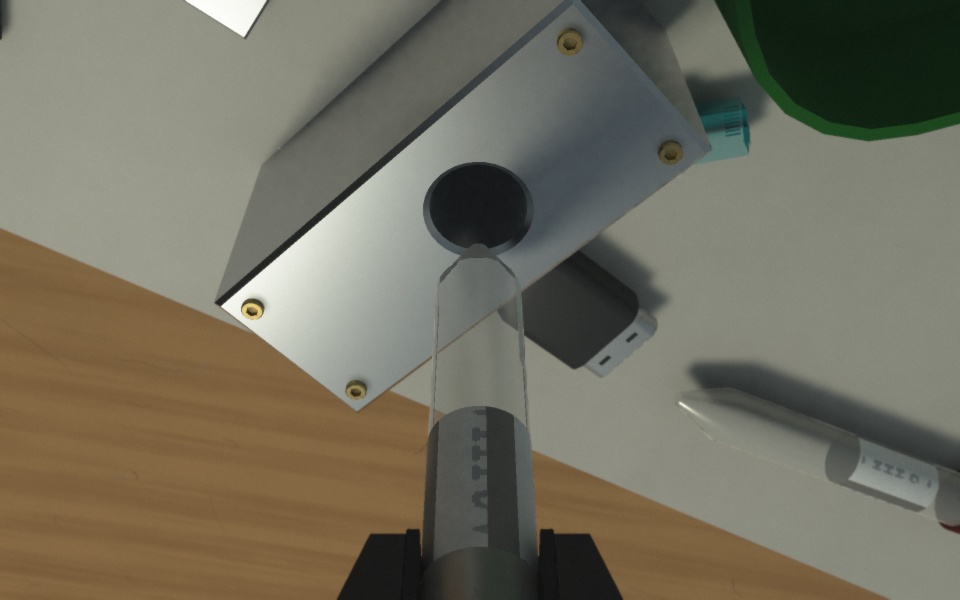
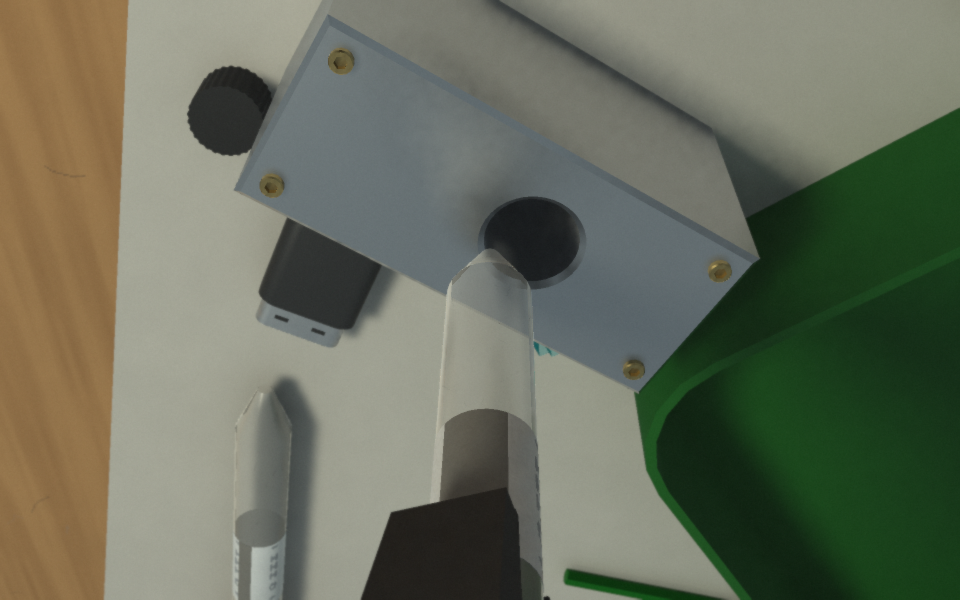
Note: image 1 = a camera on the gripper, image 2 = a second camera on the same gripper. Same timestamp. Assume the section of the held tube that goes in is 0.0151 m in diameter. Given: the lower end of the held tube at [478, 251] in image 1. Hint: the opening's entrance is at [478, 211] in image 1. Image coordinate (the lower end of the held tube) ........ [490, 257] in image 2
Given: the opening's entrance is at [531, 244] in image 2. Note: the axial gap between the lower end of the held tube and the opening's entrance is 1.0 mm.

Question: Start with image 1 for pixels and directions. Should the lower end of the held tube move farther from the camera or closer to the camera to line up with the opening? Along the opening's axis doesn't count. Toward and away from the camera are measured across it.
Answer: closer

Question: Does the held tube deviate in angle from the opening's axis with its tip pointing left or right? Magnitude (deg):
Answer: 0 degrees
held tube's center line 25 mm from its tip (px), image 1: [478, 332]
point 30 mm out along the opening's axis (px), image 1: [478, 306]
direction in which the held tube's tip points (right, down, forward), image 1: [0.00, -0.57, 0.82]
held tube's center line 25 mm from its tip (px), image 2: [488, 336]
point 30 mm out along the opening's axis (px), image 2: [535, 340]
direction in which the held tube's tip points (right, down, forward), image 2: [0.02, -0.56, 0.83]
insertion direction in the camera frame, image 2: [0.02, -0.56, 0.83]
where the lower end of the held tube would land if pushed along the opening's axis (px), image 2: [490, 254]
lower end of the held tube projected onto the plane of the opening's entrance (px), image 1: [478, 248]

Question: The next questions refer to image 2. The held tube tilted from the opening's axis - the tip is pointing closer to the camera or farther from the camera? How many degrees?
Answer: 0 degrees
